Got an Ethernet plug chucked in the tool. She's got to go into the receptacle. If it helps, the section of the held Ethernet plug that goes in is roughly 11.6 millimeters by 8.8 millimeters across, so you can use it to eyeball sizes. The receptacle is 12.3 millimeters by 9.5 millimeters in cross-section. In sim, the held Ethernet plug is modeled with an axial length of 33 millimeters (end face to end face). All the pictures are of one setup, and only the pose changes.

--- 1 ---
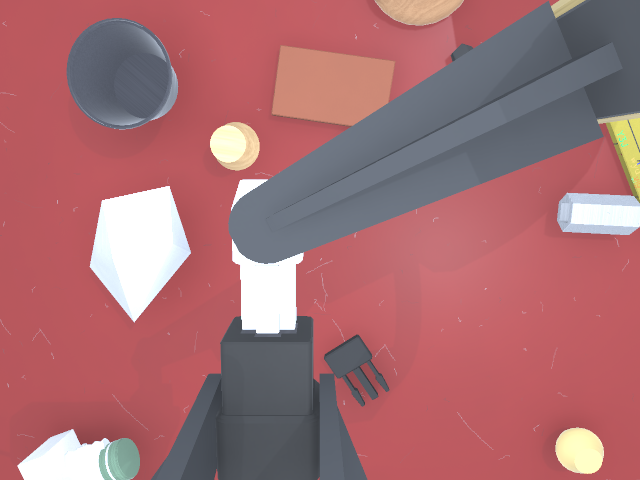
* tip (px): (269, 325)

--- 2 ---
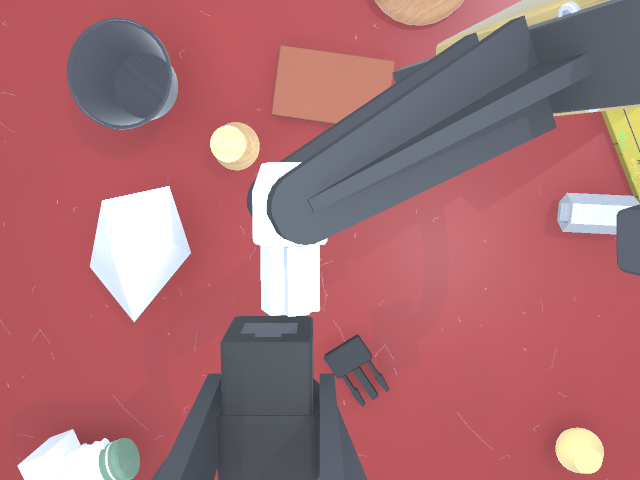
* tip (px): (290, 310)
